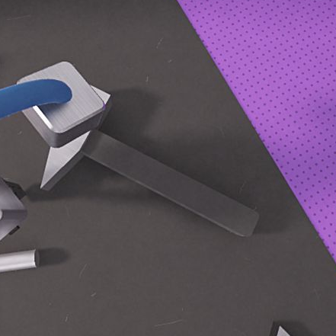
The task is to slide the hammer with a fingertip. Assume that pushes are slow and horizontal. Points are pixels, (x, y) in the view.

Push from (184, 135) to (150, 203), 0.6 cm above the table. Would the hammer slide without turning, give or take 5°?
No
